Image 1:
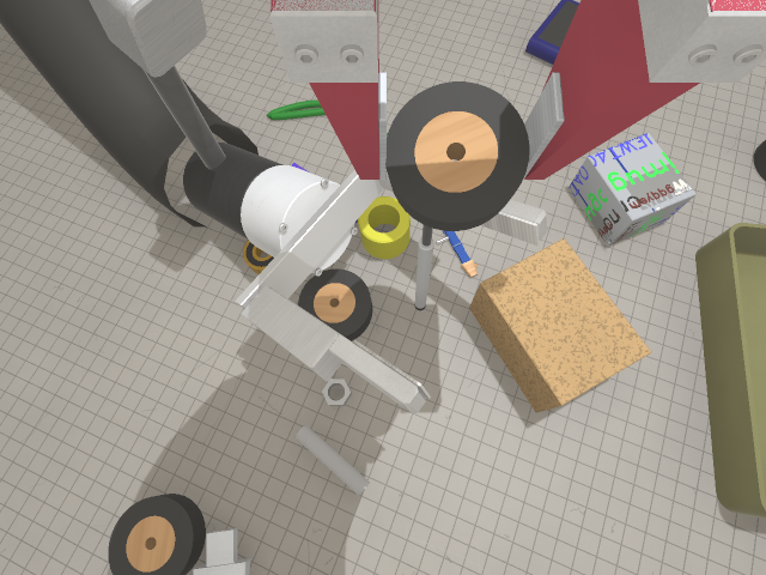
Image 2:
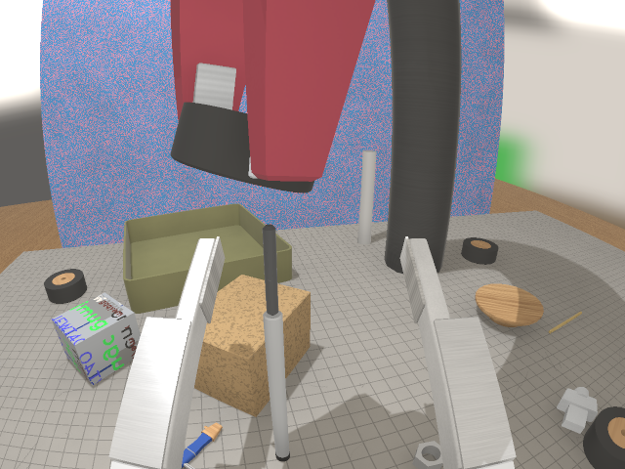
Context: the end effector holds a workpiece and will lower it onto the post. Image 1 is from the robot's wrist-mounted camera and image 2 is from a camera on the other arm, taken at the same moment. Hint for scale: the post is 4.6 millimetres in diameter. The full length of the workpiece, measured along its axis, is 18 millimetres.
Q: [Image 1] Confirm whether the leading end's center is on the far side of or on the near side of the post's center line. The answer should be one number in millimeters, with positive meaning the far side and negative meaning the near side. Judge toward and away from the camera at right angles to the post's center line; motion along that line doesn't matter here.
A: 7

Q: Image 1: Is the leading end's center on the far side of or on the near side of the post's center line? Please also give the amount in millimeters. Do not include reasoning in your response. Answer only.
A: Far side, 7 mm

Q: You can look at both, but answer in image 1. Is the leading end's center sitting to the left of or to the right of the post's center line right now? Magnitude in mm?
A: Right, 7 mm

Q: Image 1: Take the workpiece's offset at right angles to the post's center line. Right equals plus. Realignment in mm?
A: -7 mm

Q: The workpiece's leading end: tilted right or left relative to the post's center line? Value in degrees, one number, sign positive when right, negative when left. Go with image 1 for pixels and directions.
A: 0.3

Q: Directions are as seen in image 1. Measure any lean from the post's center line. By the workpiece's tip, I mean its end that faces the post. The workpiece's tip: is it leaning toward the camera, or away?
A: away

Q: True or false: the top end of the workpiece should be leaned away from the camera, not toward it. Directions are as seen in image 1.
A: True
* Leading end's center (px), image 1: [453, 167]
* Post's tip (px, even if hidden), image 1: [430, 205]
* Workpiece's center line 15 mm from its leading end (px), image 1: [455, 154]
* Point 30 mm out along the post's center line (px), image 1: [434, 160]
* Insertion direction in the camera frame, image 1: [0.05, 0.34, 0.94]
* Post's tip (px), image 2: [269, 225]
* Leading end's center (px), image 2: [240, 172]
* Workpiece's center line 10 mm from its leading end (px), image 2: [248, 143]
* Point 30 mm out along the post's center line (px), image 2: [267, 134]
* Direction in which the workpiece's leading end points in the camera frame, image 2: [-0.28, 0.94, 0.21]
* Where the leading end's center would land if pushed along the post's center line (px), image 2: [243, 222]
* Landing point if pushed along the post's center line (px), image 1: [448, 192]
